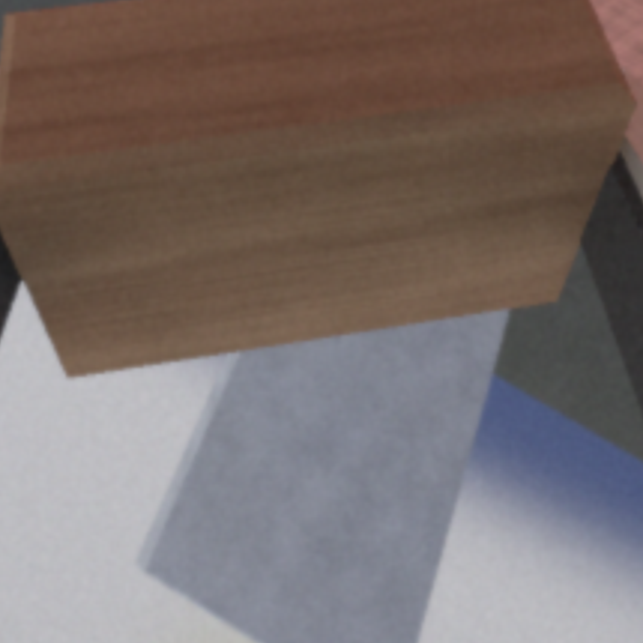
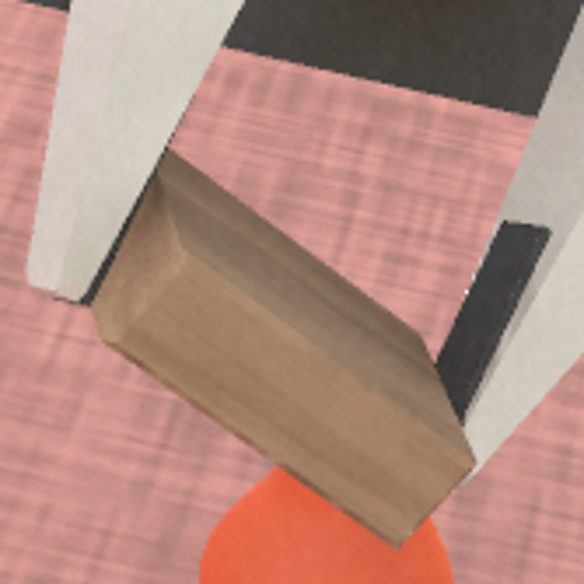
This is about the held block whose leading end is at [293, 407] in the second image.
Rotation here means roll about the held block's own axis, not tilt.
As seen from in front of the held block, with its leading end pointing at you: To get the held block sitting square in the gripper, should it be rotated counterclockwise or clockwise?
counterclockwise

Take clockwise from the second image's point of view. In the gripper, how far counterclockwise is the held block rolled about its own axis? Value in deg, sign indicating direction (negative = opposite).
-8.1
